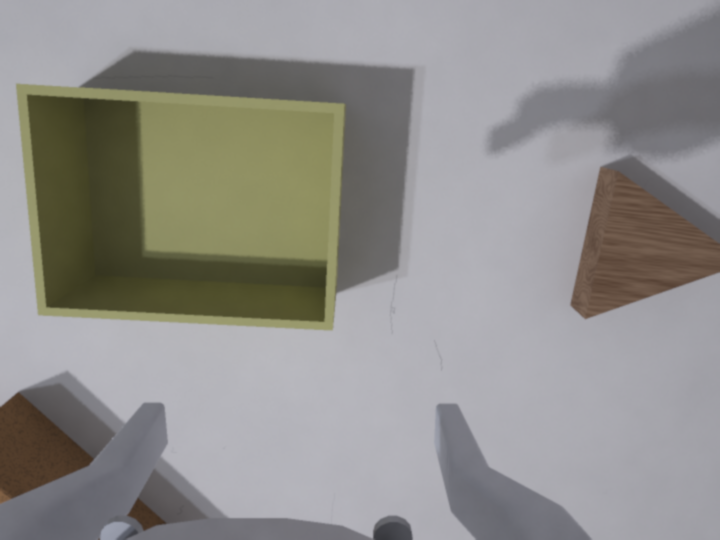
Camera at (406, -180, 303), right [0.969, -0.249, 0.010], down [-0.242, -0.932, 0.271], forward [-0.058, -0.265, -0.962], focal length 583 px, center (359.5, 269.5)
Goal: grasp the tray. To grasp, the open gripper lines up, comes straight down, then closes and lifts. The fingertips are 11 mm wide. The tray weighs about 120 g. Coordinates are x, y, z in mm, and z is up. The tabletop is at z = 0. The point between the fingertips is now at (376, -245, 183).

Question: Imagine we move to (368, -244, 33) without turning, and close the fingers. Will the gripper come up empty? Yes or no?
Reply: No

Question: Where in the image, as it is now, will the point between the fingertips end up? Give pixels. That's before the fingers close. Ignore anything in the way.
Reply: (311, 261)

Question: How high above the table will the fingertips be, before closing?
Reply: 33 mm

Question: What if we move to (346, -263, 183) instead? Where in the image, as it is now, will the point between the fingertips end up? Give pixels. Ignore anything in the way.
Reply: (201, 517)

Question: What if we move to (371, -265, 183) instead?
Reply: (303, 500)

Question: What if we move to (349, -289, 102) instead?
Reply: (282, 428)

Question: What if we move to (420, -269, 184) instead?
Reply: (507, 473)

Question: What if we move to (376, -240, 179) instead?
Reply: (296, 398)

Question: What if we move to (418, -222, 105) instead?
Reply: (416, 219)

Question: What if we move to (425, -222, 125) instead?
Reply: (446, 226)
